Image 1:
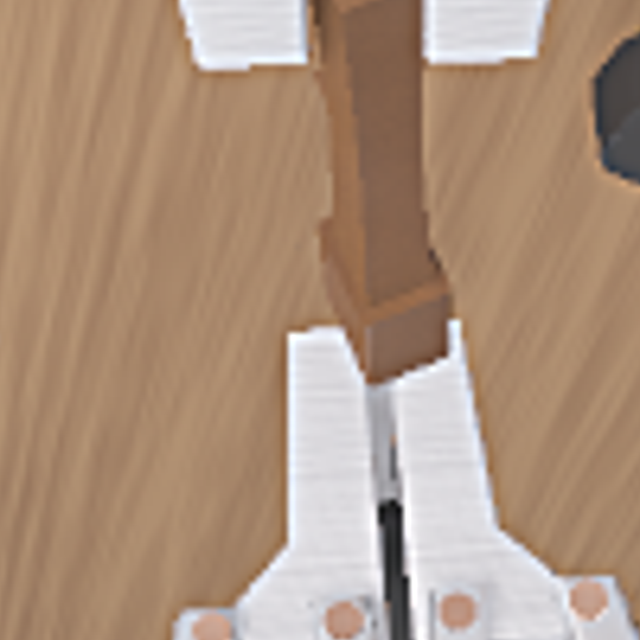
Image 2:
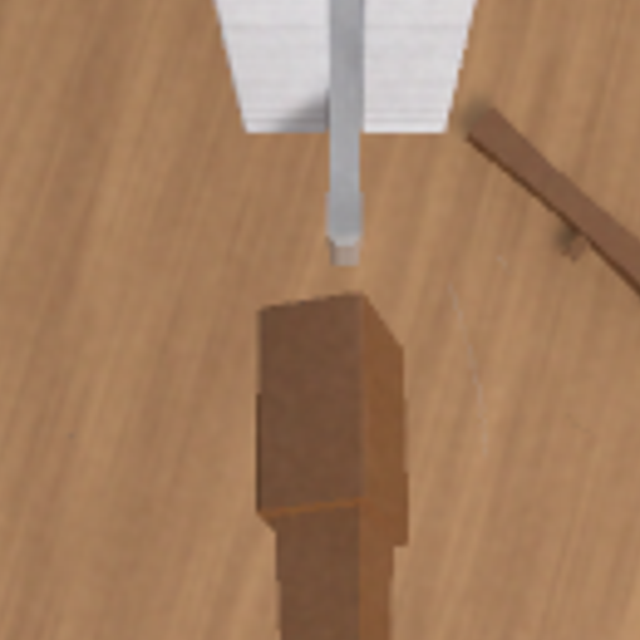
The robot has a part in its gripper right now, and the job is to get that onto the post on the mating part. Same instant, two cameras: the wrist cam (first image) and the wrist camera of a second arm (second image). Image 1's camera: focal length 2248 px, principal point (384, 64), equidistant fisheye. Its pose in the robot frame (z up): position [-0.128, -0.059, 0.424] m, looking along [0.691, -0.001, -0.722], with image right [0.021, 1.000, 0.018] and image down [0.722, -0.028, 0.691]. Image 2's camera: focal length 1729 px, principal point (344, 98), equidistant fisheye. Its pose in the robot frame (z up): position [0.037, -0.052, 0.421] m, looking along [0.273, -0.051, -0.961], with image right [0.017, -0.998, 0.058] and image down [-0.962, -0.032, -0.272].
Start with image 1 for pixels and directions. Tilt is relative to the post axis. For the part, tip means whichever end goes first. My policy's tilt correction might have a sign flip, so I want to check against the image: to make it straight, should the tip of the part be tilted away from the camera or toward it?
The tip should be tilted toward the camera.
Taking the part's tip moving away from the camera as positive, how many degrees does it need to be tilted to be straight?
-2.0°
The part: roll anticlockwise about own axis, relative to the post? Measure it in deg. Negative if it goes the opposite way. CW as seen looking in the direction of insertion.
18.3
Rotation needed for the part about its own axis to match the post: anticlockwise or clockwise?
Clockwise
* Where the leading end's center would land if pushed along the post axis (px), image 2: (332, 224)
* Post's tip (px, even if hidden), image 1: (374, 309)
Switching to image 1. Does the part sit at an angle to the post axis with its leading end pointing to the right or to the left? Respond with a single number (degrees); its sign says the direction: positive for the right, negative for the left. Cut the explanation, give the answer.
0.7
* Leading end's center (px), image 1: (388, 324)
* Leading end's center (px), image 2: (332, 328)
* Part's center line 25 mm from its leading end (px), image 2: (335, 595)
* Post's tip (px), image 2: (344, 256)
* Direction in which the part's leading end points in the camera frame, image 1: [0.03, 0.47, 0.88]
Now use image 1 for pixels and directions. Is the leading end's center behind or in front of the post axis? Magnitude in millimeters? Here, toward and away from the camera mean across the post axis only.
In front, 6.3 mm
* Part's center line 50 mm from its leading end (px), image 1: (374, 119)
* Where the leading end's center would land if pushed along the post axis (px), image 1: (389, 360)
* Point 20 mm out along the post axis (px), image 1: (371, 234)
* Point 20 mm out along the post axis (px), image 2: (344, 452)
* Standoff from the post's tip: 10.6 mm
